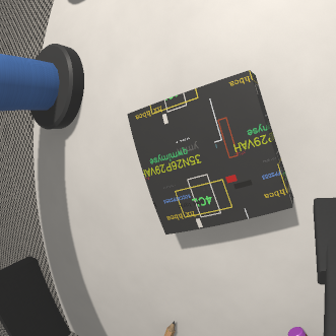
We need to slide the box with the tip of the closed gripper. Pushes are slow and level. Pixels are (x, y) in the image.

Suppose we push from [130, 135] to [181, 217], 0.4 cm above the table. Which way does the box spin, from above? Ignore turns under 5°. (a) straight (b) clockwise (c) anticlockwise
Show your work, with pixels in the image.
In the image, it goes mostly down.
The center of mass is at [206, 157]. Projected to the push's height, it's at [210, 156].
The push's line passes left of the center of mass.
Pushing down, left of the center of mass, turns it counterclockwise.
Answer: c
